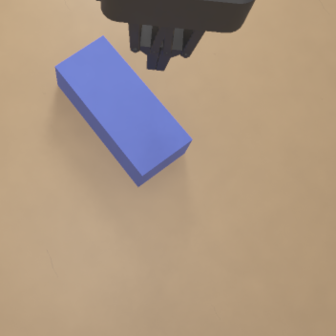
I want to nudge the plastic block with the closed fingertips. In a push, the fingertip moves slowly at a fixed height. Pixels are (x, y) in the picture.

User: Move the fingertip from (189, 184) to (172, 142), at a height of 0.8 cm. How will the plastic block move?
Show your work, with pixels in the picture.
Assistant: In the picture, it goes mostly up.
The center of mass is at (120, 110). Projected to the push's height, it's at (119, 115).
The push's line passes right of the center of mass.
Pushing up, right of the center of mass, turns it counterclockwise.
Answer: It slides, and turns counterclockwise by about 10° (seen from above).
